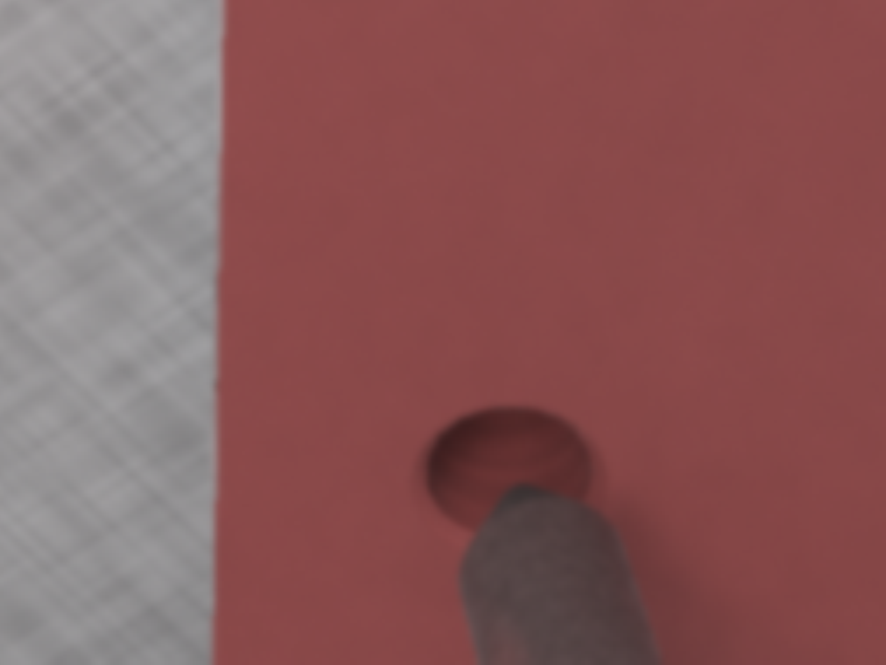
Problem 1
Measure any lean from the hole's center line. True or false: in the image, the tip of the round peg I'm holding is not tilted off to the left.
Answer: False

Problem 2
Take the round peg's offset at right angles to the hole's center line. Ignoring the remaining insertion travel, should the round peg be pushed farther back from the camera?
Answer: No.

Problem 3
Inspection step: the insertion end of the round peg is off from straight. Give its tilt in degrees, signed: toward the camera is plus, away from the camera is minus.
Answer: -3°

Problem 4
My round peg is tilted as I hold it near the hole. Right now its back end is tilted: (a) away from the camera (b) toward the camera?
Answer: b

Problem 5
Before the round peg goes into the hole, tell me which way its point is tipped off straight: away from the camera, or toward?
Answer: Away
